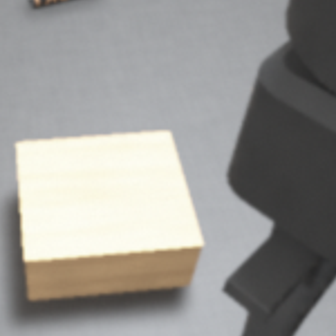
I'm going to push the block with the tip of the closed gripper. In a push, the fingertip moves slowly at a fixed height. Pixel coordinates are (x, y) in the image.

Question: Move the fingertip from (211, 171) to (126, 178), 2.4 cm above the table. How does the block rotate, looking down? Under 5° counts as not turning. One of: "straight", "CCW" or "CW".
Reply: CCW
